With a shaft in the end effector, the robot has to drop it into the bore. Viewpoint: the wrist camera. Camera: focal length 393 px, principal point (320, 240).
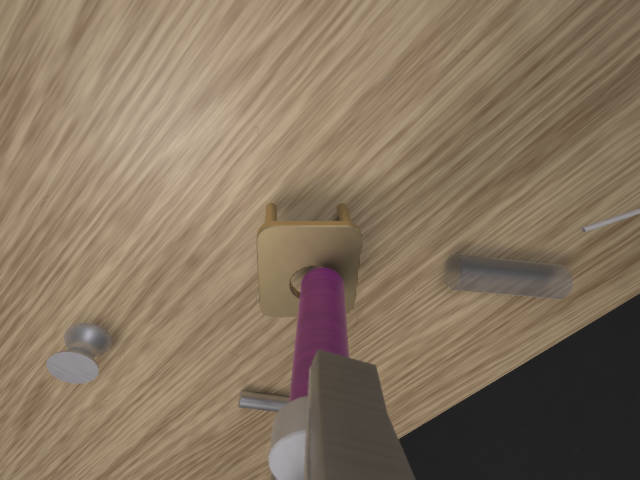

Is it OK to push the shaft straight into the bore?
No. Tilt the shaft's back end 4.9° right and 6.5° farther from the camera, pivoting on its tip. Move the shaft 4 mm left and 1 mm farther from the camera. Then slide it straight in.
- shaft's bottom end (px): (322, 285)
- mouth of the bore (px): (312, 284)
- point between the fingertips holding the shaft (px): (322, 407)
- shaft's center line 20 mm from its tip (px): (322, 315)
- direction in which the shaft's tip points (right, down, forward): [0.01, -0.45, 0.89]
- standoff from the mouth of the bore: 4 mm
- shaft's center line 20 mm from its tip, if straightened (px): (327, 319)
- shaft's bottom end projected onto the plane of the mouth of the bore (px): (321, 280)
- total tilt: 8.1°
